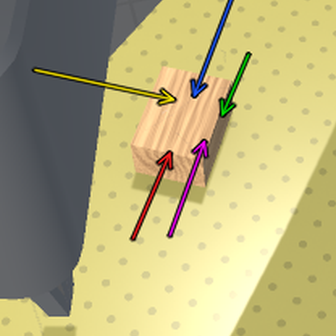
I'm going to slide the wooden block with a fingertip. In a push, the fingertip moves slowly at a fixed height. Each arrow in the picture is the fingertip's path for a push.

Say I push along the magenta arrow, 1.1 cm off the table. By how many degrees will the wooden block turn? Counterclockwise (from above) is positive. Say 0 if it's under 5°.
26
